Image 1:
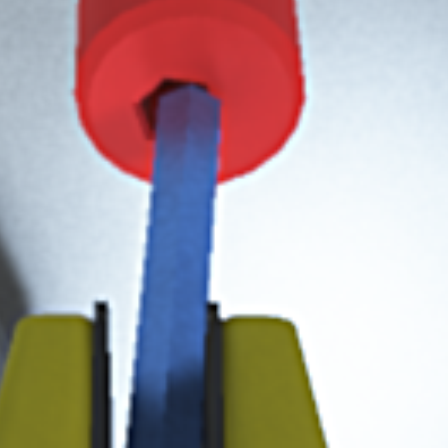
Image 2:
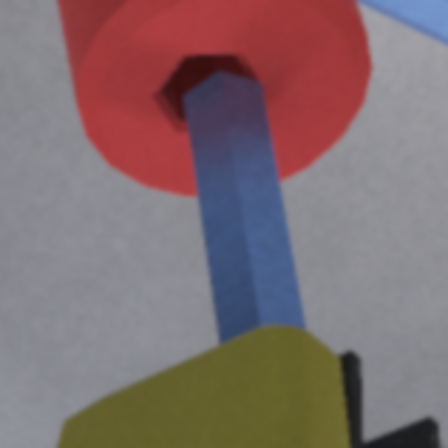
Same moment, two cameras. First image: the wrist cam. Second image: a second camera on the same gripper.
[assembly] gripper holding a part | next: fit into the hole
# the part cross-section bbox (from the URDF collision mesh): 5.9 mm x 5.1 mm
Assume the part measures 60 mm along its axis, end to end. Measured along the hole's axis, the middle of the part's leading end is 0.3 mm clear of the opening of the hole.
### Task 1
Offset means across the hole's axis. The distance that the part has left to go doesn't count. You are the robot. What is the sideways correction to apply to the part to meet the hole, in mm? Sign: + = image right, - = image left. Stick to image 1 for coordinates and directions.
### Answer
-1 mm
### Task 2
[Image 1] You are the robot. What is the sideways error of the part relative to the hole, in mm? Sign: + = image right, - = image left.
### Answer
+1 mm
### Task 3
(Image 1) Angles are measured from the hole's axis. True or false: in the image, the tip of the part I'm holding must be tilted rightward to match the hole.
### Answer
False
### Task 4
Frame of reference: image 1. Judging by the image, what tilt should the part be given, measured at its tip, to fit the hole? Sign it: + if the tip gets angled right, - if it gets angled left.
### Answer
-4°
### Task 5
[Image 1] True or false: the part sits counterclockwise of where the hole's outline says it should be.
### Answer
False.
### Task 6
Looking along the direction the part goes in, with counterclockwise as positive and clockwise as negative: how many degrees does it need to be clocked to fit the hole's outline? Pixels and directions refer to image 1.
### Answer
17°
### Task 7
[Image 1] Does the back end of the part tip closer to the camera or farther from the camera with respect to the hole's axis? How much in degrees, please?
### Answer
farther, 1°
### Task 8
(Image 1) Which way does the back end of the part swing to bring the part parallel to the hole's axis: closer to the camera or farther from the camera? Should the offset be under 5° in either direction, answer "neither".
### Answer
neither
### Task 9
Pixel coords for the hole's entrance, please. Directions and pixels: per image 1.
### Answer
(175, 112)
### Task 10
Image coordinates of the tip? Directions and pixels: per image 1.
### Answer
(190, 111)
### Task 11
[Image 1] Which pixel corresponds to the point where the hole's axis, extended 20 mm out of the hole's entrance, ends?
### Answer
(180, 269)
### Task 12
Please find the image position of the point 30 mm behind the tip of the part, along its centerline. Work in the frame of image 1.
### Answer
(169, 366)
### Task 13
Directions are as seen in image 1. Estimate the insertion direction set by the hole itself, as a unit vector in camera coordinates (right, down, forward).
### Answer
[-0.01, -0.73, 0.68]
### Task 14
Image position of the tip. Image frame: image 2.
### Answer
(225, 104)
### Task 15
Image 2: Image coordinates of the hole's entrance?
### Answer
(208, 93)
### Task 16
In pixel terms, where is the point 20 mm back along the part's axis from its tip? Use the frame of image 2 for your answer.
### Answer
(260, 317)
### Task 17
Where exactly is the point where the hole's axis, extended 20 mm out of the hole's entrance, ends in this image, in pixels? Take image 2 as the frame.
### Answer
(262, 315)
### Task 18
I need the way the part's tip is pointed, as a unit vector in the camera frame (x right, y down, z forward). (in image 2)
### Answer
[-0.12, -0.76, 0.64]
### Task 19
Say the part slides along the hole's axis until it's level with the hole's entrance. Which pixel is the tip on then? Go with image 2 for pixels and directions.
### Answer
(224, 100)
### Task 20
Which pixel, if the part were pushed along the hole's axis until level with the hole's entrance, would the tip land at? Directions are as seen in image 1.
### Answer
(190, 108)
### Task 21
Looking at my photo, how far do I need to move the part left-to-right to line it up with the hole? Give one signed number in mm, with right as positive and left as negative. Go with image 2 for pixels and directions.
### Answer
-1 mm
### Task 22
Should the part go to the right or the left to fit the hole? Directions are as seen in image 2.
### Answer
It should go to the left.
